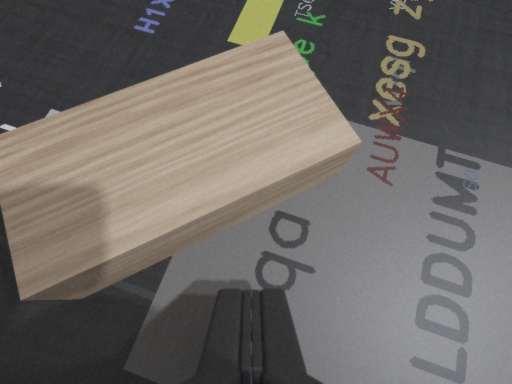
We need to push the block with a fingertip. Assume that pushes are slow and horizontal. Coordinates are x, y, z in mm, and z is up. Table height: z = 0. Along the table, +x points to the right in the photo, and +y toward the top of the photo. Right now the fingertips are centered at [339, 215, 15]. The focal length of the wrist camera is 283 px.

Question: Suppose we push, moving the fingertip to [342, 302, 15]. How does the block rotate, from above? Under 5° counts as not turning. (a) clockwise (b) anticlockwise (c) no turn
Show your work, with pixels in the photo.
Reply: The push goes from [251, 311] to [259, 98].
In the photo, it goes mostly up.
The center of mass is at [185, 160].
The push's line passes right of the center of mass.
Pushing up, right of the center of mass, turns it counterclockwise.
Answer: b

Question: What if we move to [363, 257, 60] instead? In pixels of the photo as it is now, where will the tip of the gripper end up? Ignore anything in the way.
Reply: [353, 131]

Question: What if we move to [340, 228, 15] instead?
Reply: [255, 271]

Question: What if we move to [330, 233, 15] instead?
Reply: [227, 256]
